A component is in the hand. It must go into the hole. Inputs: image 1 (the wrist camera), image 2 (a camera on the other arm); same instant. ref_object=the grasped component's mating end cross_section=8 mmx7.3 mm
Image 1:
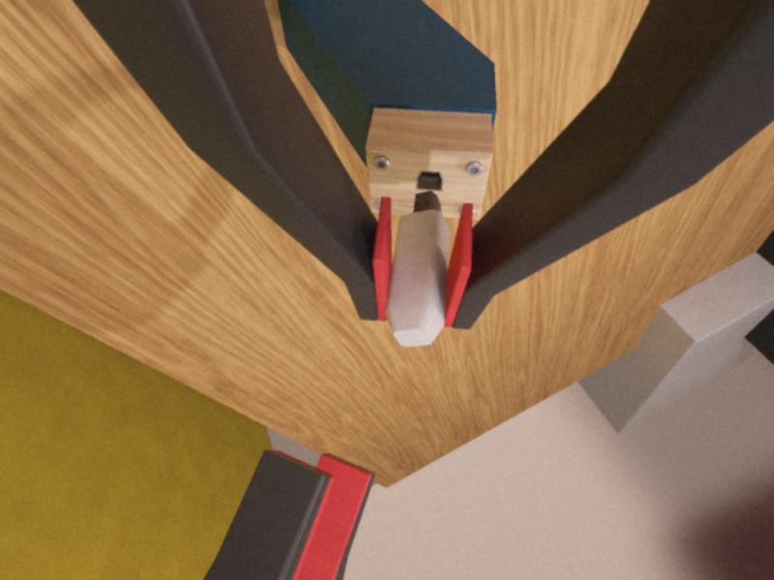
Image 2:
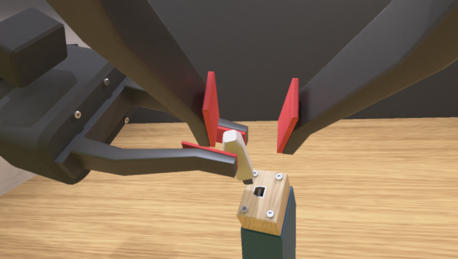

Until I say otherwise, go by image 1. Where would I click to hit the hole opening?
(429, 180)
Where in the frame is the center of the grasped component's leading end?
(426, 199)
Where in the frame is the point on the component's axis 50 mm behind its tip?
(414, 326)
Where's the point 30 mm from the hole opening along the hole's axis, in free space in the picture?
(424, 242)
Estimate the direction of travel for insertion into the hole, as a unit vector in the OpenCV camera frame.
[0.11, -0.81, 0.58]
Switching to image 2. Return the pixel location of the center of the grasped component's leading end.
(248, 180)
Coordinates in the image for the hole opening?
(259, 191)
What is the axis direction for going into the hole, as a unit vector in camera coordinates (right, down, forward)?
[0.26, 0.66, 0.70]
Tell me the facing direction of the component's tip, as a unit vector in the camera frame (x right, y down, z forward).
[0.27, 0.65, 0.71]
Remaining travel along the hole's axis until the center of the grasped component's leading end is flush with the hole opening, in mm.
15.8 mm
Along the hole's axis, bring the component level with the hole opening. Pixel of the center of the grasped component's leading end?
(252, 190)
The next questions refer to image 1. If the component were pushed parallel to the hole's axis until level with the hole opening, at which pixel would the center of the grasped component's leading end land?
(429, 168)
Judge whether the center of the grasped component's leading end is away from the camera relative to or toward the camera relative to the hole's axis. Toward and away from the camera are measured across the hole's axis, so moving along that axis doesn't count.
toward
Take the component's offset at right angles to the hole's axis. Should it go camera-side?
No.
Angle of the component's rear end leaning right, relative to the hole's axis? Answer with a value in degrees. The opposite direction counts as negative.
-1
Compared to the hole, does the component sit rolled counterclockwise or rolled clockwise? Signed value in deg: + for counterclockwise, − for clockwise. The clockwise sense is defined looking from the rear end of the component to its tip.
21
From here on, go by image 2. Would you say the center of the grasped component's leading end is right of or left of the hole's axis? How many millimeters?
left, 4.9 mm
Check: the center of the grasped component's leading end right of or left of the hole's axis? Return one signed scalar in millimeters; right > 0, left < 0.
-4.9
